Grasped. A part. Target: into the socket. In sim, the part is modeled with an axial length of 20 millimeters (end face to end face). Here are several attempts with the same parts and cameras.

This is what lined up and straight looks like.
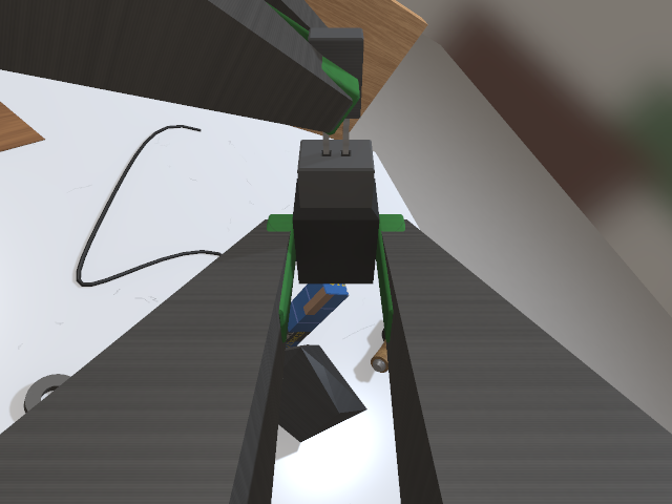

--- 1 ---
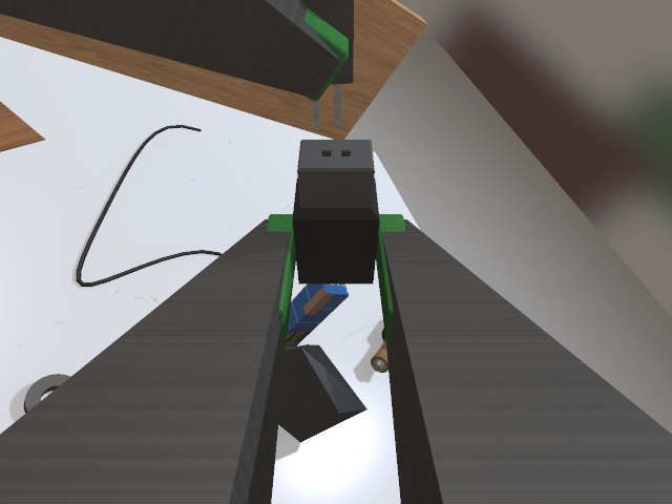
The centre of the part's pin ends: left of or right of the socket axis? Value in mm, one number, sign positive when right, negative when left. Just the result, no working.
-1
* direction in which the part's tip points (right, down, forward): [0.02, 0.69, 0.72]

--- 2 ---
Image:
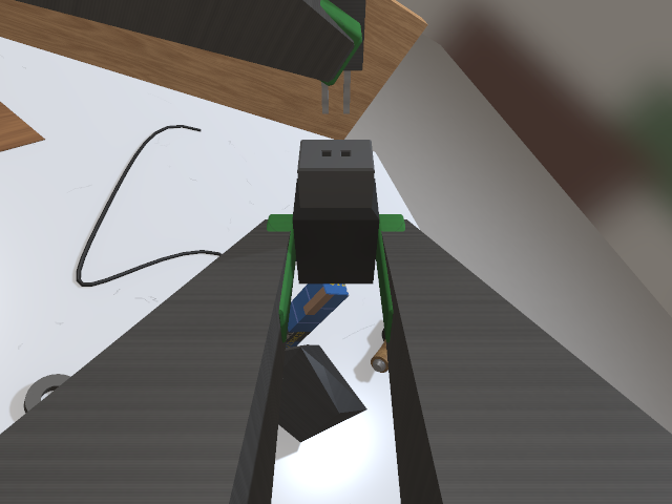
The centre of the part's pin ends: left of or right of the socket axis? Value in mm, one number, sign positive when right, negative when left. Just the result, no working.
0
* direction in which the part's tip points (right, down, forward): [0.00, 0.69, 0.73]

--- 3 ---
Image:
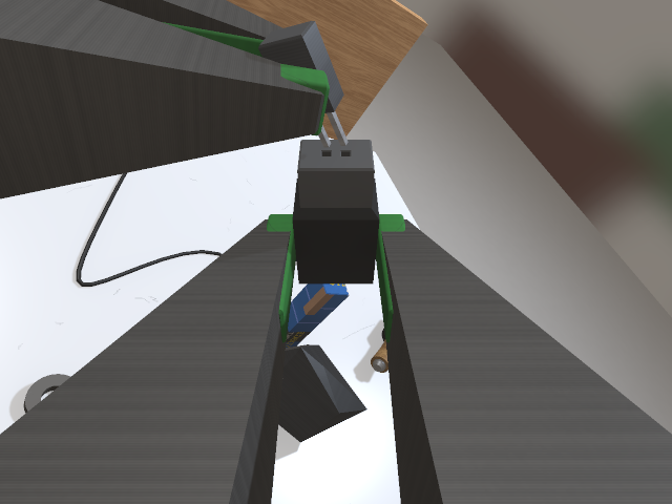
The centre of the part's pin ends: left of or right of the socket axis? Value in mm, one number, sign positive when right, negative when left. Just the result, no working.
0
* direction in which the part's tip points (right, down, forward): [0.36, 0.62, 0.69]

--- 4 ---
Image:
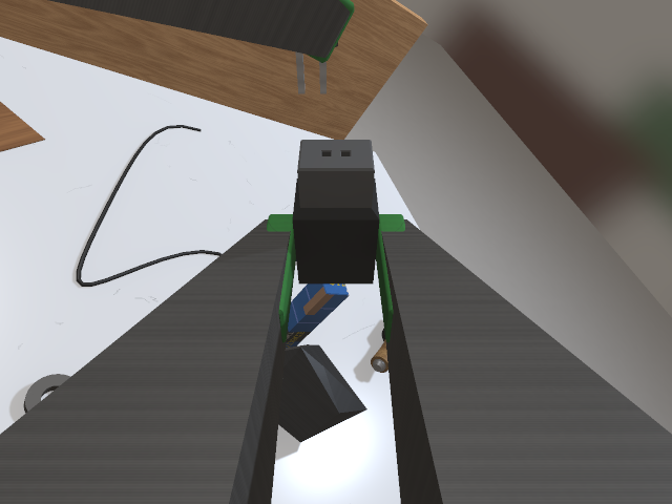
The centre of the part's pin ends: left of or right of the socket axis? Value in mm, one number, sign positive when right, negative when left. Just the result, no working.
-4
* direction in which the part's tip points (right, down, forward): [0.00, 0.68, 0.73]

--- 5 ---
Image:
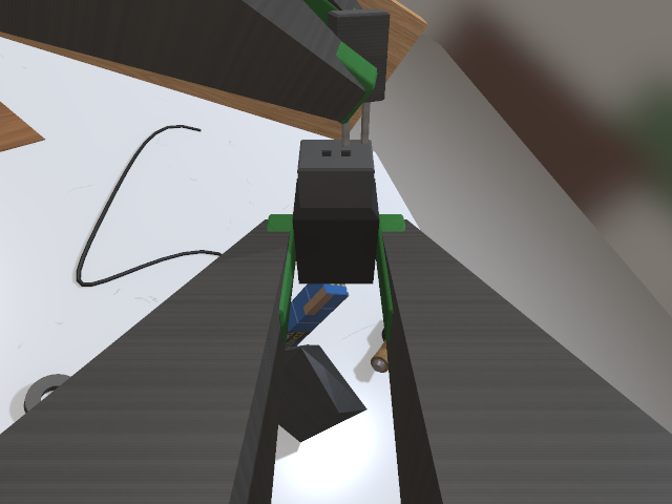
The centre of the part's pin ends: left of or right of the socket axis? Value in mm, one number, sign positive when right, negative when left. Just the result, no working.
3
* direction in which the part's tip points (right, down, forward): [0.00, 0.80, 0.60]

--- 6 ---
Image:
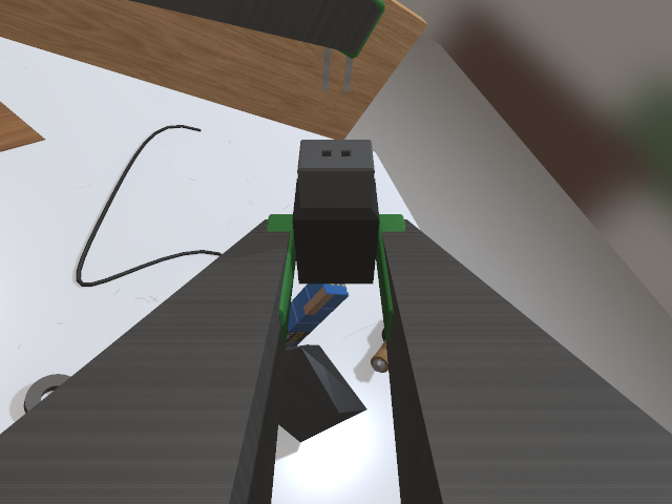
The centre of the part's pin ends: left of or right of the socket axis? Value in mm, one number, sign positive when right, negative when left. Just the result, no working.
0
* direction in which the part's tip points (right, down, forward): [-0.07, 0.80, 0.59]

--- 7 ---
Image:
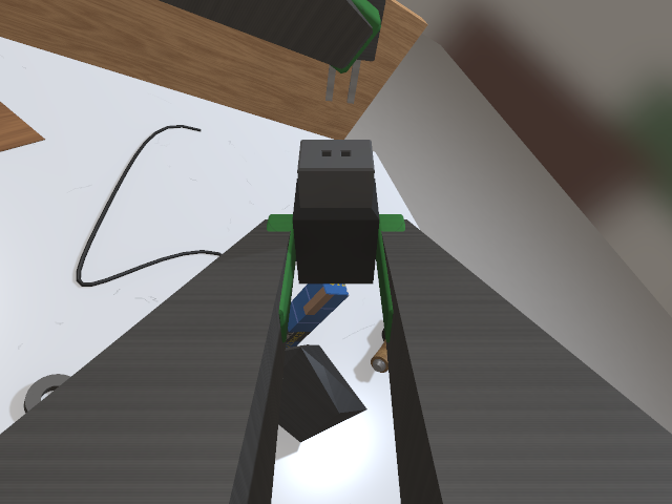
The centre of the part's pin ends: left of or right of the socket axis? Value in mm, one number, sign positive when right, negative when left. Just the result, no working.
1
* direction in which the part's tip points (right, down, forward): [-0.12, 0.65, 0.75]
